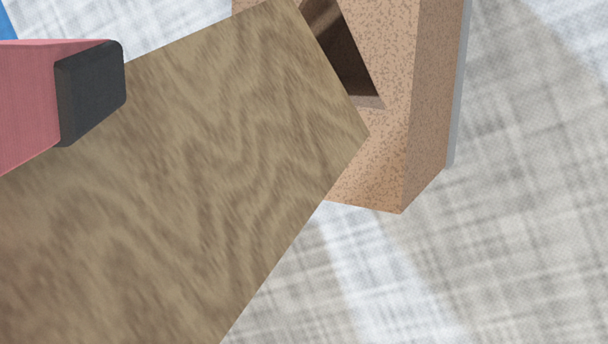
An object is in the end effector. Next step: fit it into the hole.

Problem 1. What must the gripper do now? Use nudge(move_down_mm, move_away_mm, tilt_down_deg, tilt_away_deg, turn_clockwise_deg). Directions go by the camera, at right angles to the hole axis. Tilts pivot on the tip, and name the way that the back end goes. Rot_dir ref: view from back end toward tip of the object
nudge(-4.2, 0.6, -8, 3, 3)
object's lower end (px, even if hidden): (294, 83)
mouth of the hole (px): (318, 59)
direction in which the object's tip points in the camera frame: [0.32, -0.38, 0.87]
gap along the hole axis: 20.7 mm
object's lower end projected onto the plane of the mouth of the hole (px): (324, 73)
